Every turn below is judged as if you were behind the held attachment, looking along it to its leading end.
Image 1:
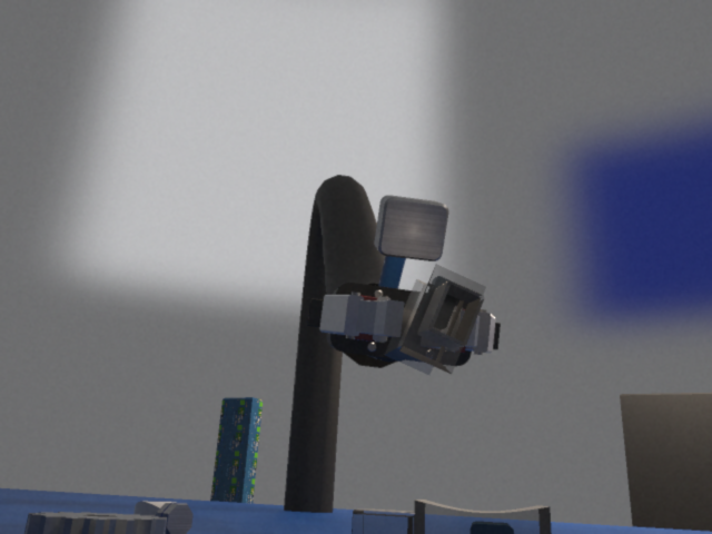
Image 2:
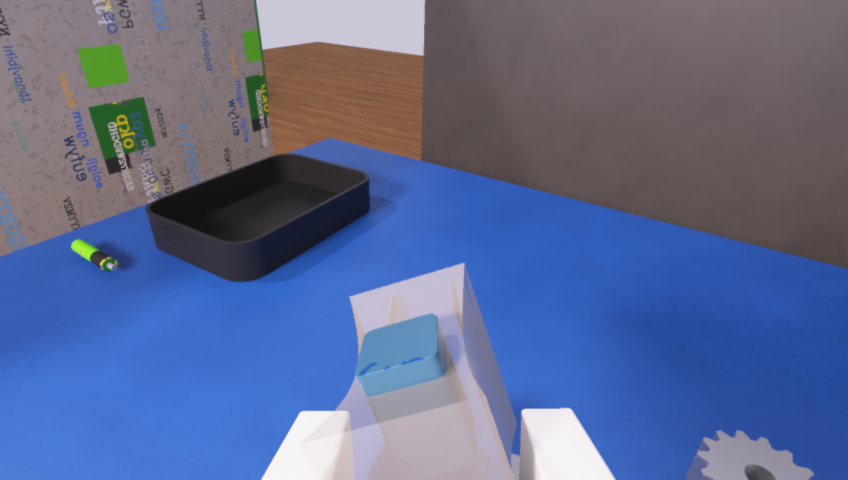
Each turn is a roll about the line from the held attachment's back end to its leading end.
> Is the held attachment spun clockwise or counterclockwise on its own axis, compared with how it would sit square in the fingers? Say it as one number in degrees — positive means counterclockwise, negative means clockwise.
17
